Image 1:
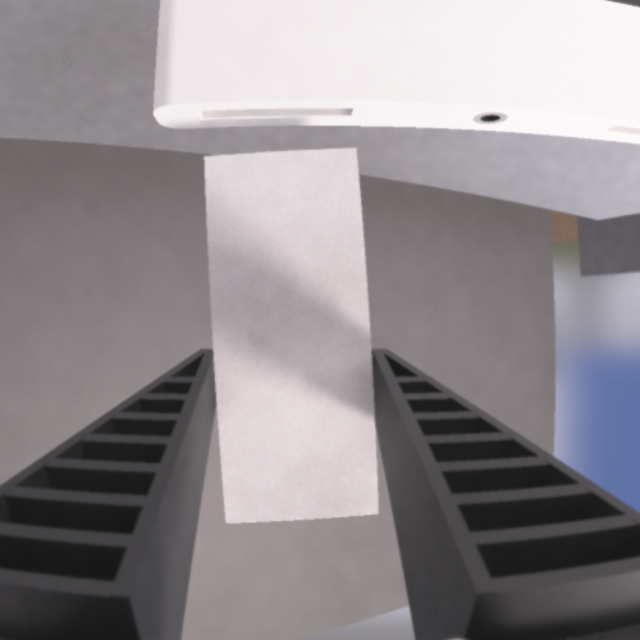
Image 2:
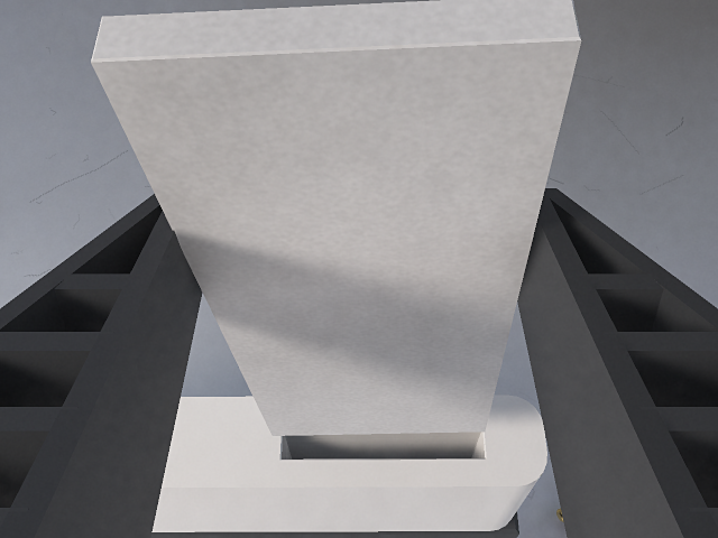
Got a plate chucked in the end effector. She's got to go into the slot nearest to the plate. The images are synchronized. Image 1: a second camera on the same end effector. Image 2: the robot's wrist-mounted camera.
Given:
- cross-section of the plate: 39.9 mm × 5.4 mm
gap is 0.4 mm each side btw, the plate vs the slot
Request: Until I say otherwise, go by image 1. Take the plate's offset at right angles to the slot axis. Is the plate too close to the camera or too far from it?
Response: Too far
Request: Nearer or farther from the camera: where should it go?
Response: nearer
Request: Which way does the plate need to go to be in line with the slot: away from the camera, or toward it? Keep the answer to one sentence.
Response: It needs to go toward the camera.
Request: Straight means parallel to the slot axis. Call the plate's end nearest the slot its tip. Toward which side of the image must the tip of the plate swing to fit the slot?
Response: Right
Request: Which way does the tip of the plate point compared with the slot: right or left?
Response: Left
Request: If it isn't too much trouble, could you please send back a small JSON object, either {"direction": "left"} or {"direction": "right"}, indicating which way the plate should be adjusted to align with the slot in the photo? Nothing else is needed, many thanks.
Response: {"direction": "left"}
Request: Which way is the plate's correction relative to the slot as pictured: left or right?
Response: Left
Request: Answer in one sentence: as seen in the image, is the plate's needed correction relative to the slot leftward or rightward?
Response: Its needed correction is leftward.
